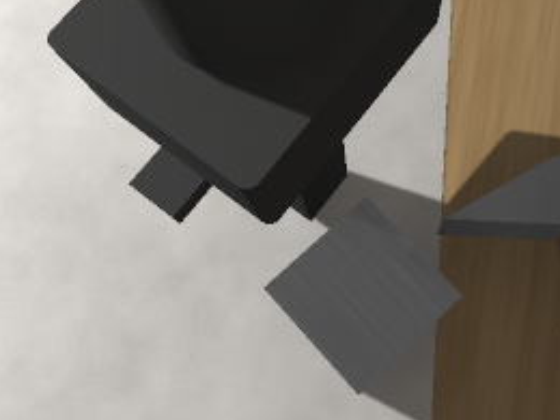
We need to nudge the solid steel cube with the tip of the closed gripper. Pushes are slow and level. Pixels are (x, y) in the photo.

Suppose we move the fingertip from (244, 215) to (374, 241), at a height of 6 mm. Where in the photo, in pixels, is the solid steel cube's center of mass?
(363, 300)

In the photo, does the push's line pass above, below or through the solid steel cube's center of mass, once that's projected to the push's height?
Above it

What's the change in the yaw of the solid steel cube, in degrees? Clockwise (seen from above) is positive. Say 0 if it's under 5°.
26
